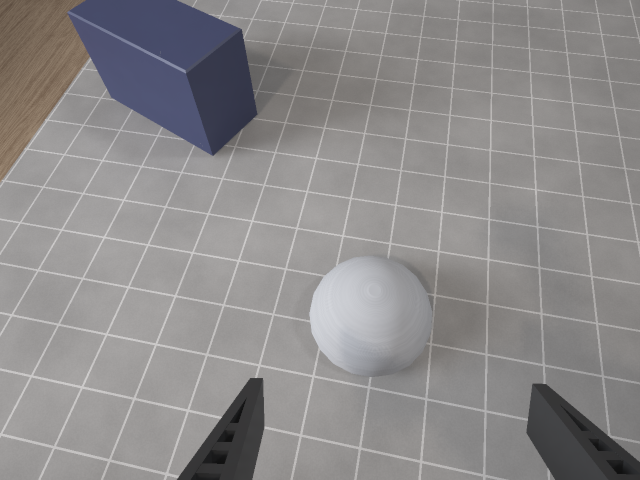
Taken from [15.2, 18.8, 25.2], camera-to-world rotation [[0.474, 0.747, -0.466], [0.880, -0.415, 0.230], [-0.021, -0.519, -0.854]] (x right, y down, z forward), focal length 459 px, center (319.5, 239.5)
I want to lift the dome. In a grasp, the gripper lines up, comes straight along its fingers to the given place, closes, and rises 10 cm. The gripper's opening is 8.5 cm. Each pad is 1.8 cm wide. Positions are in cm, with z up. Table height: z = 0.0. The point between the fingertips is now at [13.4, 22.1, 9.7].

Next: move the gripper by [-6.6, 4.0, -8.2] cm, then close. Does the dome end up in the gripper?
Yes

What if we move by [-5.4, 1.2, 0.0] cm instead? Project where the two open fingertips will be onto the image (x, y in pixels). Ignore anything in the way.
[233, 258] and [455, 261]

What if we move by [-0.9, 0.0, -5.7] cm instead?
[272, 412] and [467, 416]
